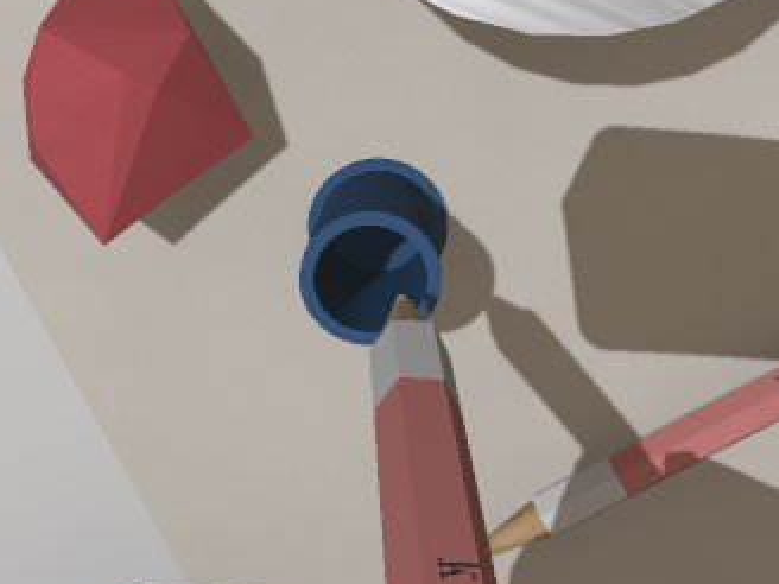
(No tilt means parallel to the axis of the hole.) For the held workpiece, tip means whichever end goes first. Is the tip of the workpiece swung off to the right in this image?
No.
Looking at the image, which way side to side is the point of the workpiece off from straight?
Left
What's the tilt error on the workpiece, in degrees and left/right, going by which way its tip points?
3° left
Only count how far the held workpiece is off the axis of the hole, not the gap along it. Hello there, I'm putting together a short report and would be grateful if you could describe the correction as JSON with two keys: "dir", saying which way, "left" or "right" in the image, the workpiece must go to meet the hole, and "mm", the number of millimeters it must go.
{"dir": "left", "mm": 5}
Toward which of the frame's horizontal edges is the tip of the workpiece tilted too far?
Toward the top edge
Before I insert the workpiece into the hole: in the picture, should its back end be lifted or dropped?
Lifted
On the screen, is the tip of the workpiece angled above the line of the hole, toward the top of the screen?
Yes
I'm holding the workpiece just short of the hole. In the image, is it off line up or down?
up
